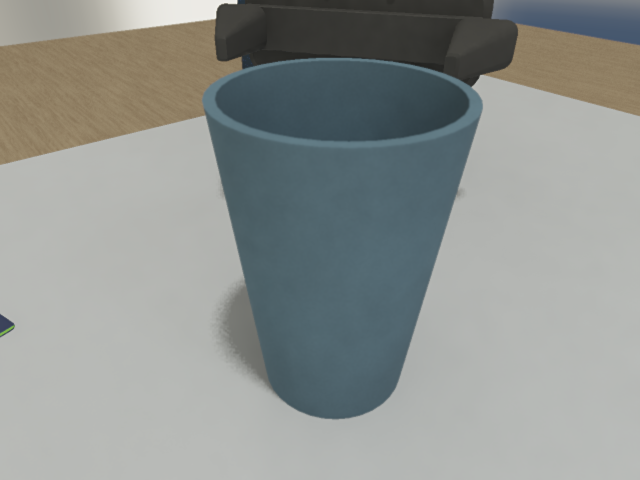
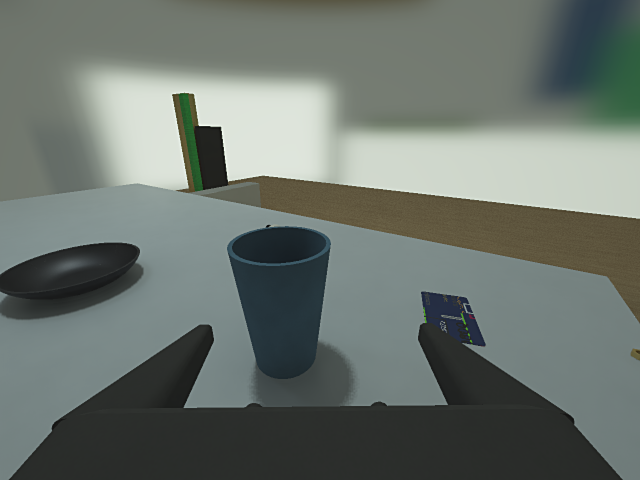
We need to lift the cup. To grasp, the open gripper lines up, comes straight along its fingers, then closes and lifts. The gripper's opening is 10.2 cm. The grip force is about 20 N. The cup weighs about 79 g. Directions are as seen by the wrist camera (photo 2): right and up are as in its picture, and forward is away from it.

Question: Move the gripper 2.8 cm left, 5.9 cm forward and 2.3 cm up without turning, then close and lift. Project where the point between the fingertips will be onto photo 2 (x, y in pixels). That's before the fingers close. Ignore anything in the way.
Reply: (278, 271)

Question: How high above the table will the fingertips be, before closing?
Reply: 9.9 cm

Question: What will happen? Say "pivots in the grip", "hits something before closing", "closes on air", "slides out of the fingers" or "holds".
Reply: slides out of the fingers

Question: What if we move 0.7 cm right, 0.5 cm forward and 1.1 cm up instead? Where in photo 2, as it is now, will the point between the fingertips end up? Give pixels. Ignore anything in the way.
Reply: (329, 308)

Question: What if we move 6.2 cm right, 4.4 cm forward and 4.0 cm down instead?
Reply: (412, 370)
